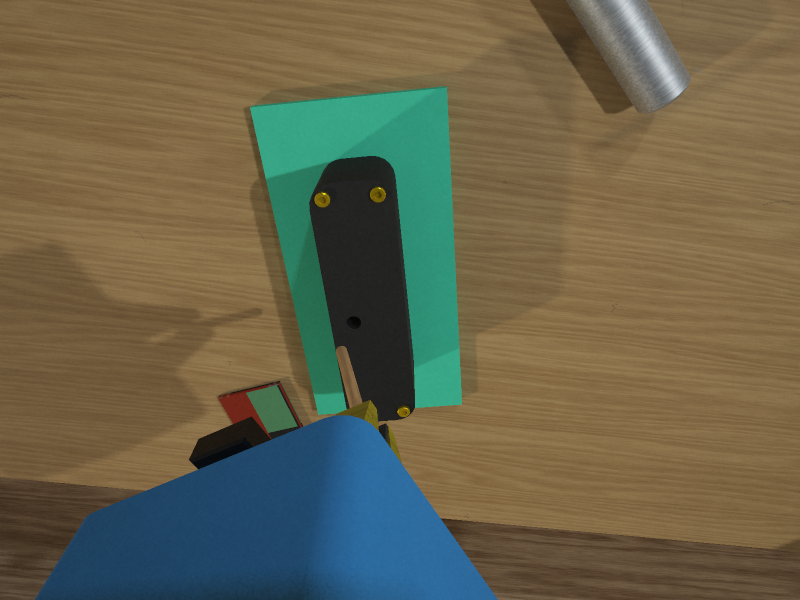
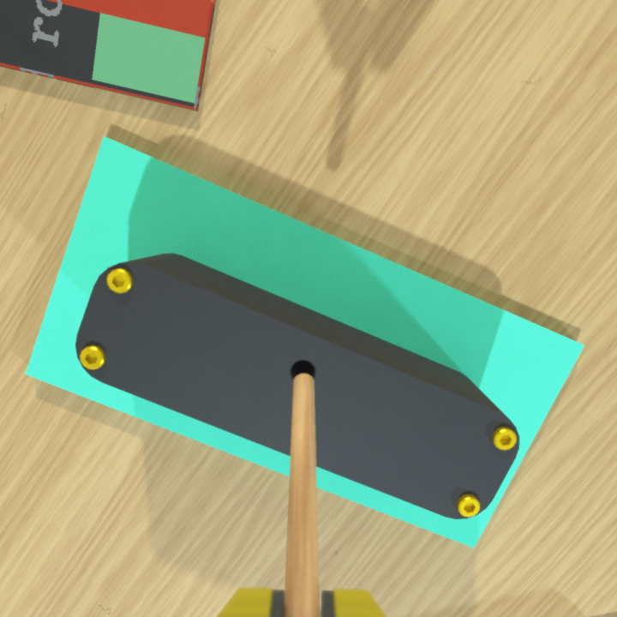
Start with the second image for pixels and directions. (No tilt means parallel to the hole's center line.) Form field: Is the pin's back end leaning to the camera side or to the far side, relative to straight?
The back end leans 15° to the far side.

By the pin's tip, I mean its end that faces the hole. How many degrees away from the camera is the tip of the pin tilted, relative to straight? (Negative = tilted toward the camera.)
-15°

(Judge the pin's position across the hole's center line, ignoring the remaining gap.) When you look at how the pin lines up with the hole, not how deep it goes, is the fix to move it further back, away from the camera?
Yes

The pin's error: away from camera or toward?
Toward the camera.
